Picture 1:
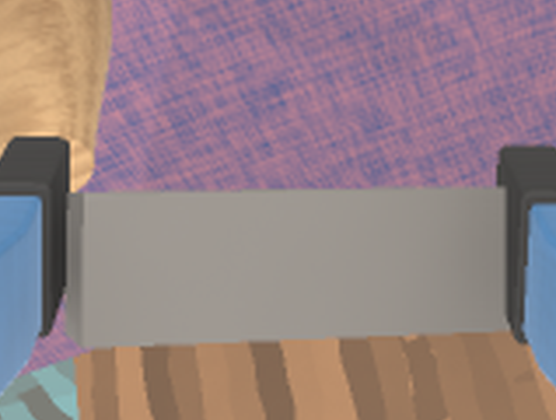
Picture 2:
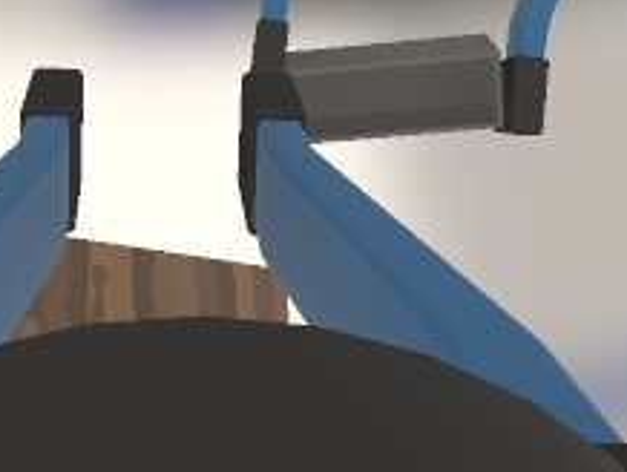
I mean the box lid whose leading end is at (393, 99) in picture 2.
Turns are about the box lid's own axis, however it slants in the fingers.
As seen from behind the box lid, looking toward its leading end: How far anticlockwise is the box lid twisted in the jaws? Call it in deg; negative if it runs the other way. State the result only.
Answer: -14
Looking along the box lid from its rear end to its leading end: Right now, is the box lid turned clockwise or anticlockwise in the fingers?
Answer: clockwise
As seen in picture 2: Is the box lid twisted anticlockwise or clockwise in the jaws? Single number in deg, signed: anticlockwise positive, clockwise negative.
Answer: 14
